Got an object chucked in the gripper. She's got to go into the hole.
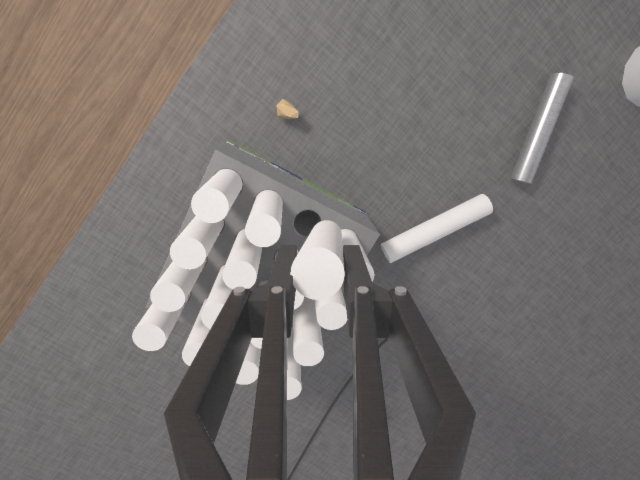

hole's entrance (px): x=307, y=223
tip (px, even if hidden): x=326, y=235
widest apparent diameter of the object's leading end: 27 px
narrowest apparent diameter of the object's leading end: 27 px
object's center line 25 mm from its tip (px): x=325, y=240
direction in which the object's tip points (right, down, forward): [0.05, -0.15, 0.99]
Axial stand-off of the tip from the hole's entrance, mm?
Can't tell exactly at this size: roughly 19 to 52 mm. A closer look would help.
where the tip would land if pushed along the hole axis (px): x=322, y=221
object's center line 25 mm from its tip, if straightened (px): x=329, y=247
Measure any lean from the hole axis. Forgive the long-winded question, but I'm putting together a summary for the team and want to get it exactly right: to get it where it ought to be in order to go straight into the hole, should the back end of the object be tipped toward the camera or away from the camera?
Away
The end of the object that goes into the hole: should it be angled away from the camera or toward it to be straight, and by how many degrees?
Toward the camera, 13.3°
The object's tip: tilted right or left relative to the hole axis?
right
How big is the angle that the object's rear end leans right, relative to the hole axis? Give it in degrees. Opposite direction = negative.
-4.8
